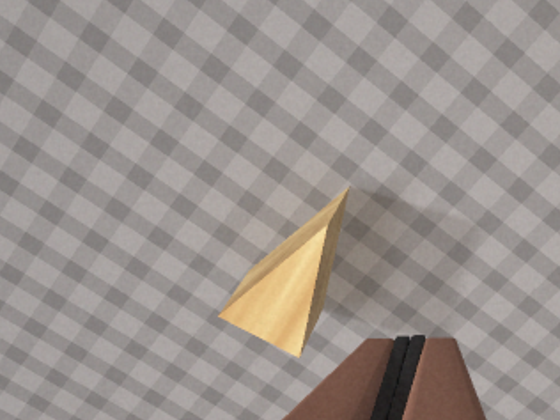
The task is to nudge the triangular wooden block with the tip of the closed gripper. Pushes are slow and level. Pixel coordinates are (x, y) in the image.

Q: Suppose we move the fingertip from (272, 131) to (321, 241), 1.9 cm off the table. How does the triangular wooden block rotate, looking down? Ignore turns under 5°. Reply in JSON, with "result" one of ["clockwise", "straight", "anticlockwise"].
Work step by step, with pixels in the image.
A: In the image, it goes mostly down.
The center of mass is at (294, 278).
The push's line passes right of the center of mass.
Pushing down, right of the center of mass, turns it clockwise.
Answer: {"result": "clockwise"}
